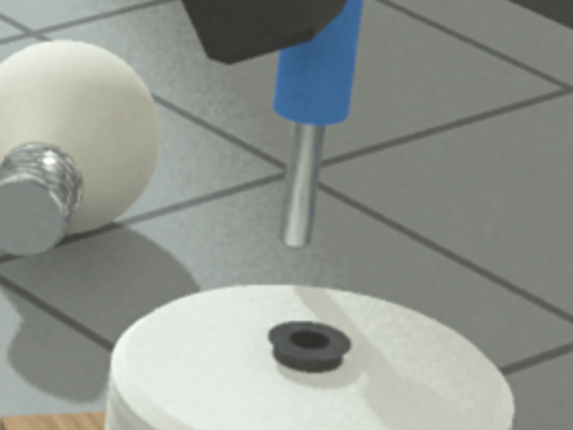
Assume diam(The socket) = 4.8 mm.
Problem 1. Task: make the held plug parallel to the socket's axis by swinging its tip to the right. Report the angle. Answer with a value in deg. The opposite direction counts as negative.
0.0
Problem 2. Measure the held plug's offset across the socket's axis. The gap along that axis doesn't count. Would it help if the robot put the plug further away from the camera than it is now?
No
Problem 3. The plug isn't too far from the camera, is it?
Yes, it is.
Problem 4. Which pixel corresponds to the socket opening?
(309, 340)
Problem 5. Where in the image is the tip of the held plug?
(294, 243)
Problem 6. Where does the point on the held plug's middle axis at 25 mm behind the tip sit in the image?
(317, 56)
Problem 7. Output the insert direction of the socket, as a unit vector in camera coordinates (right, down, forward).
[-0.05, 0.90, 0.43]
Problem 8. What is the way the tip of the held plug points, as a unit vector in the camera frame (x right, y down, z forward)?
[-0.05, 0.90, 0.43]
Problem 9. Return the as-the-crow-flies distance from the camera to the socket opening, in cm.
41.8 cm
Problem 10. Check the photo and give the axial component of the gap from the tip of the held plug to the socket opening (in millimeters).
1 mm
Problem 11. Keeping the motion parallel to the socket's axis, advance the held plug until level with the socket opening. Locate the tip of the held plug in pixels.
(292, 253)
